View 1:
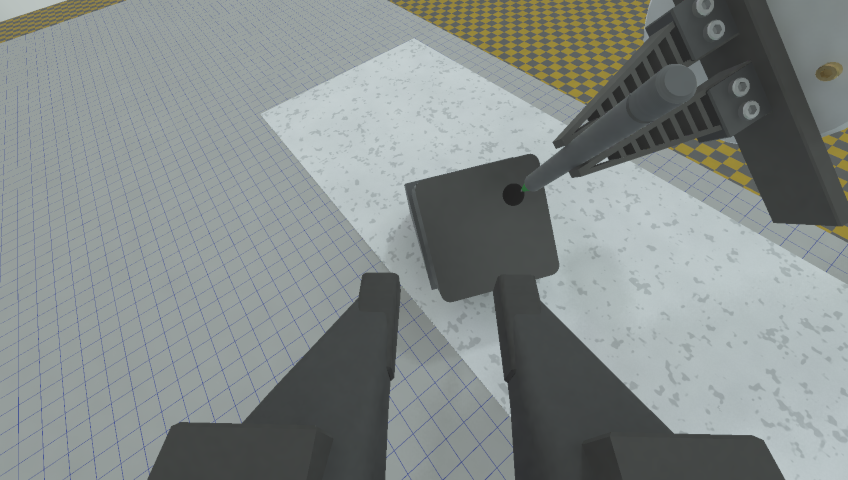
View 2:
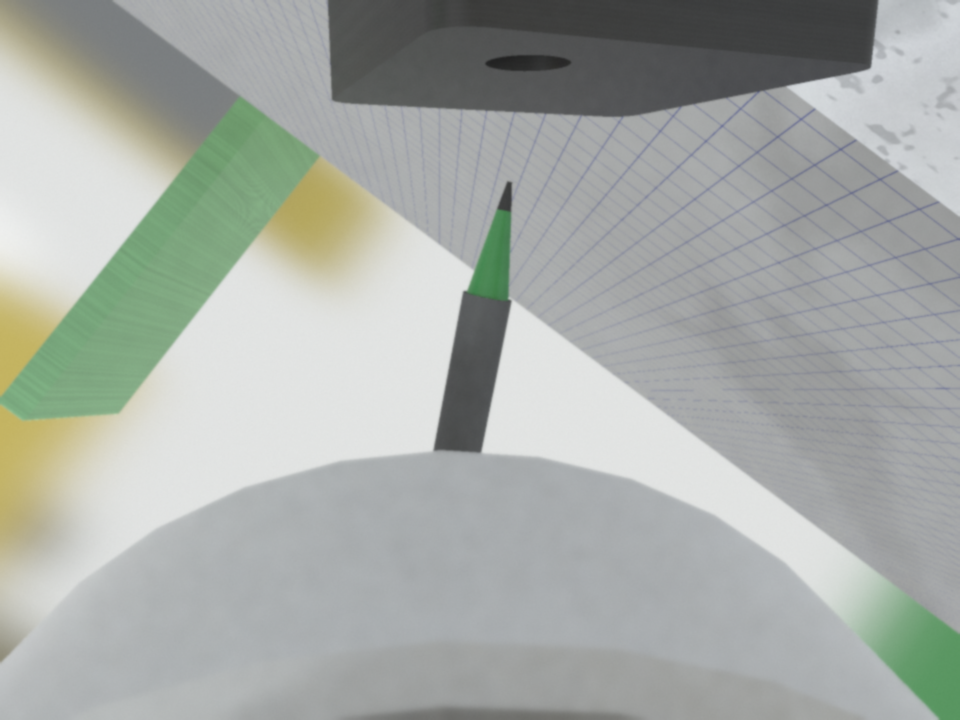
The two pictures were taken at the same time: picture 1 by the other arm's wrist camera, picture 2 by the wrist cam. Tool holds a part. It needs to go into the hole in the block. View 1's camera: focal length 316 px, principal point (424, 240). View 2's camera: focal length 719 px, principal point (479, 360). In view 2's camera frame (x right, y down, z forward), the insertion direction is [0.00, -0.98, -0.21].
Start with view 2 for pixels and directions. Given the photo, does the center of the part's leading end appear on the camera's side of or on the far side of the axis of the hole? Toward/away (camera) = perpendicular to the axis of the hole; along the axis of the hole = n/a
Far side

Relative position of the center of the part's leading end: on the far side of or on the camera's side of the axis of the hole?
Far side

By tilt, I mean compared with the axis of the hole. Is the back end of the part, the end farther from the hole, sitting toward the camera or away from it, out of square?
Toward the camera

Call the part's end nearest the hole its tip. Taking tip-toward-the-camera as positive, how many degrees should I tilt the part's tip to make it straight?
2 degrees

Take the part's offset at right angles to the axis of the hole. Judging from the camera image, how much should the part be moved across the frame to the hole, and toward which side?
2.6 mm toward the right

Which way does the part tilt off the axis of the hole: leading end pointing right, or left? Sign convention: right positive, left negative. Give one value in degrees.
11

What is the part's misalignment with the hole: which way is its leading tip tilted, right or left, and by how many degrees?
Right, 11 degrees
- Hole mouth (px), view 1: (513, 194)
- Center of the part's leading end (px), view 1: (521, 190)
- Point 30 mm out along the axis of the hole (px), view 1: (536, 192)
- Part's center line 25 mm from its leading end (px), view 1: (538, 179)
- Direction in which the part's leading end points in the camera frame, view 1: [0.01, 0.05, 1.00]
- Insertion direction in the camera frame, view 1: [-0.08, -0.11, 0.99]
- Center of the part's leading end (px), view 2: (509, 181)
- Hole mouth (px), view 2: (528, 63)
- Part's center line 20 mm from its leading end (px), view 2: (485, 307)
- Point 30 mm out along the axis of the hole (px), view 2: (525, 266)
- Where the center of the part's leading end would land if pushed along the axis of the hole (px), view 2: (510, 64)
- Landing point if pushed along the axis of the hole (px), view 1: (509, 192)
